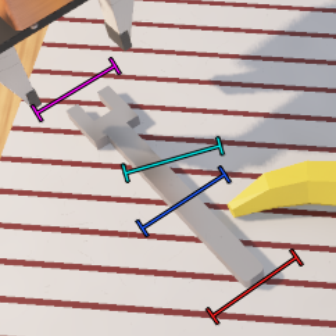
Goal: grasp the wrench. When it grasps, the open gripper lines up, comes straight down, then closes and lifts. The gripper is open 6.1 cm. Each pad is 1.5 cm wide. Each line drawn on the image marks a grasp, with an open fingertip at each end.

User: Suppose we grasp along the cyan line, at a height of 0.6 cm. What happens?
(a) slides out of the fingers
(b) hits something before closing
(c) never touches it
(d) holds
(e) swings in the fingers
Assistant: d
